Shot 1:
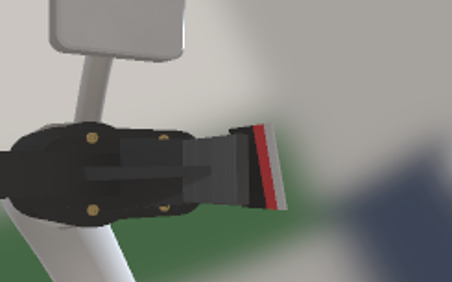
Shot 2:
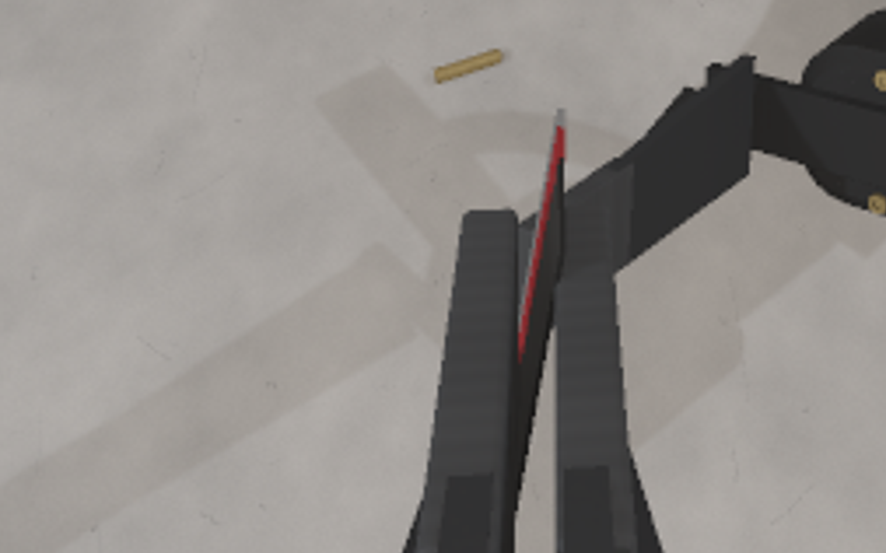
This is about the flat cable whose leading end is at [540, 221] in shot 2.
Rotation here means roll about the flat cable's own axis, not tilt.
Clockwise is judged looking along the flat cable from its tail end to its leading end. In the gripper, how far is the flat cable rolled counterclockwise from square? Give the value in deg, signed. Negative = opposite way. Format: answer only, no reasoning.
-10
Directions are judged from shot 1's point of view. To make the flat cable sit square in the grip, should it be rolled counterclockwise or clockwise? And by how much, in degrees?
Clockwise, 10 degrees
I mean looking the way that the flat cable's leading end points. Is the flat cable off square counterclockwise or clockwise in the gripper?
Clockwise
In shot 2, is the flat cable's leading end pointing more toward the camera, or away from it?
Away
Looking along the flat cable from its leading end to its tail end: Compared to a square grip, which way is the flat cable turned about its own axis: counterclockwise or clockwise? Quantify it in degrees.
Counterclockwise, 10 degrees
